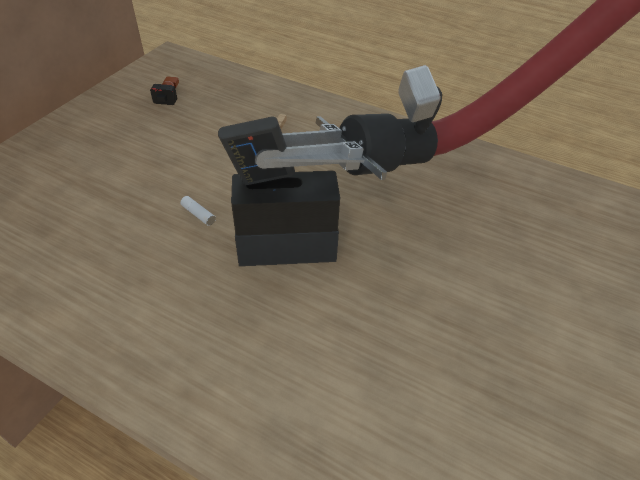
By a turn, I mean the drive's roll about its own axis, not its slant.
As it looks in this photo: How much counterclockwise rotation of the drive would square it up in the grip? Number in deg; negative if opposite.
+26

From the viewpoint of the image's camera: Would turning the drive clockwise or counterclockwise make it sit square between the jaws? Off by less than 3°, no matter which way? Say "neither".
counterclockwise
